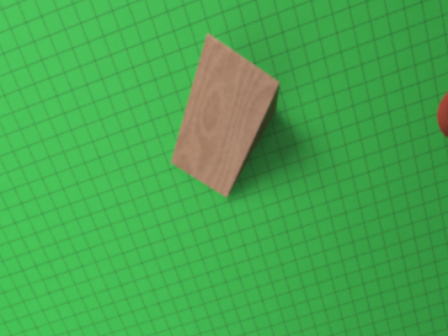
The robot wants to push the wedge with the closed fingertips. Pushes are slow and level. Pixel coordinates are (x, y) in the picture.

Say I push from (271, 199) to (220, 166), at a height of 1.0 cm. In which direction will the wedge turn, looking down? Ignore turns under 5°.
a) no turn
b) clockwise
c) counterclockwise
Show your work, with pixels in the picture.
In the picture, it goes mostly left.
The center of mass is at (227, 116).
The push's line passes below the center of mass.
Pushing left, below the center of mass, turns it clockwise.
Answer: b
